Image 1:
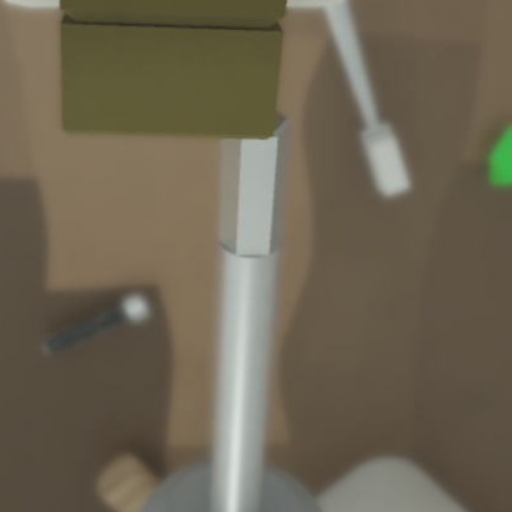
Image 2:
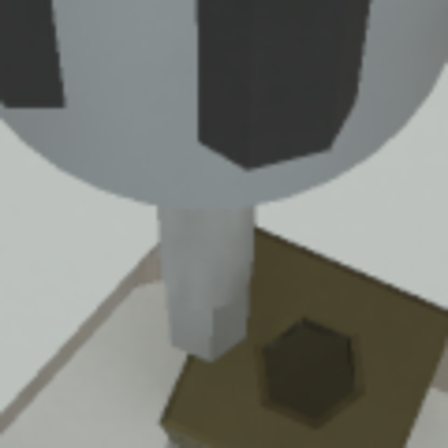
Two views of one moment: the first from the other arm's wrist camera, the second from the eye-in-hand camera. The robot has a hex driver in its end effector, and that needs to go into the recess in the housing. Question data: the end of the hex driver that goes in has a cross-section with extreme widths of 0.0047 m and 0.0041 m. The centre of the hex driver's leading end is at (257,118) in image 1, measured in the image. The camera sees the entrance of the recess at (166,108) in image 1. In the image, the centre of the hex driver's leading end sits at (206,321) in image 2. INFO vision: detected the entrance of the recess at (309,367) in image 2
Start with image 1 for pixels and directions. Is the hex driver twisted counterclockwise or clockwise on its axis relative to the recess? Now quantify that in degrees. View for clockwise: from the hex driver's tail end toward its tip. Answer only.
Counterclockwise, 1 deg
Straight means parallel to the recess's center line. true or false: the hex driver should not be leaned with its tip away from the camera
false
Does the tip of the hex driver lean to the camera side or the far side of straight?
It leans to the camera side, by 11°.
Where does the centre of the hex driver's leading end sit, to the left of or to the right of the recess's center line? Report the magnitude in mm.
Right, 6.0 mm
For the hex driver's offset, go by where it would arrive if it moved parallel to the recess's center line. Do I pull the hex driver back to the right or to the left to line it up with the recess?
left
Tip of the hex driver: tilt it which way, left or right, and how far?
2° to the right
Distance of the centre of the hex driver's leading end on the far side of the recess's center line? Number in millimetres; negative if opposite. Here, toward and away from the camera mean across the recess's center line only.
0.6
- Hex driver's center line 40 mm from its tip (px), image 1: (235,491)
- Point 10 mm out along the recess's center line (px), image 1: (160,244)
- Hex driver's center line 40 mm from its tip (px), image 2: (206,35)
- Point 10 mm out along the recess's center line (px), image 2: (312,352)
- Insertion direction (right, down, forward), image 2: [0.01, 0.28, 0.96]
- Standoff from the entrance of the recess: 0.5 mm
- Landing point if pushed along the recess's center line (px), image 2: (206,322)
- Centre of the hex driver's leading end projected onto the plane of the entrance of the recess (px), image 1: (257,111)
